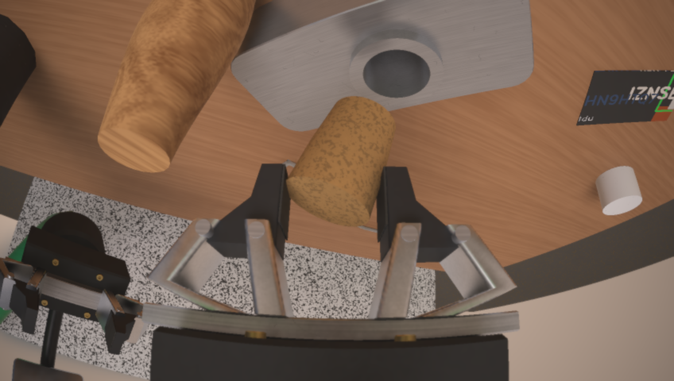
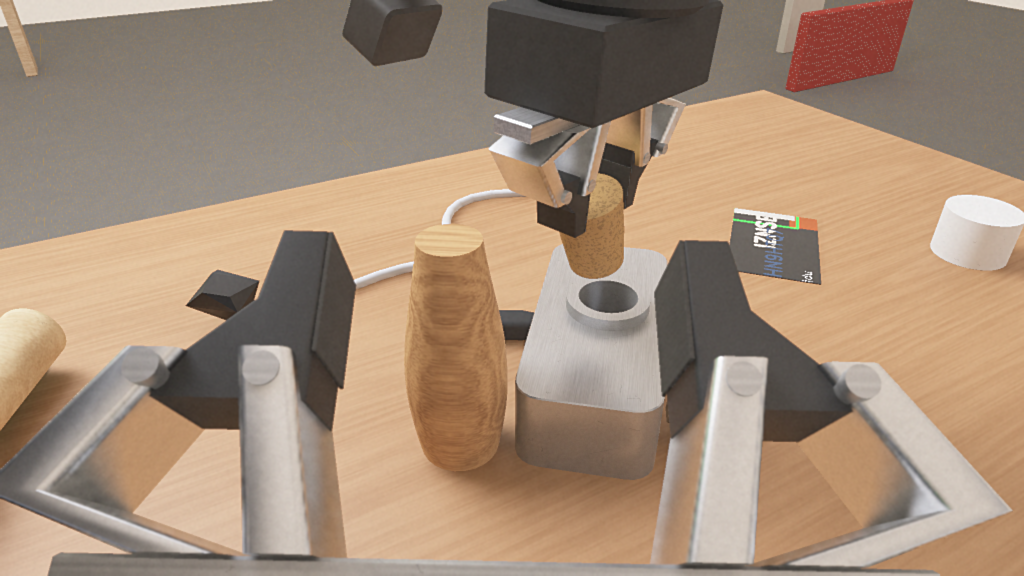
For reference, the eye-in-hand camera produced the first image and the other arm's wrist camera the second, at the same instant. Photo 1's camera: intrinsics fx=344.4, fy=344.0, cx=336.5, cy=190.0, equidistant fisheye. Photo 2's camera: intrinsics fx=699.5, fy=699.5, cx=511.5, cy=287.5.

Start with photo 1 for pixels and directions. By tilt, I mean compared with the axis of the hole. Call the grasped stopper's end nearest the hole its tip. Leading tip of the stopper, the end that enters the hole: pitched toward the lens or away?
Away
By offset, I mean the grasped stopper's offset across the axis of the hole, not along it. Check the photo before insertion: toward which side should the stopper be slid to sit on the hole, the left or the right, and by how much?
The right, 12.3 mm
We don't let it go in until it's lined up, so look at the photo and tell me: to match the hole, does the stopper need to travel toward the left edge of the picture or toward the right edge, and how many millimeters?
Toward the right edge, 12.3 mm
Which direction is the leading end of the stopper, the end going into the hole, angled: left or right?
right
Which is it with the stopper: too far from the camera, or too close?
Too close to the camera, 1.9 mm.
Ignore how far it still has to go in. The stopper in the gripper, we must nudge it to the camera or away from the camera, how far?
Away from the camera, 1.9 mm.
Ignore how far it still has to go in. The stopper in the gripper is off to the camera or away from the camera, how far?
To the camera, 1.9 mm.
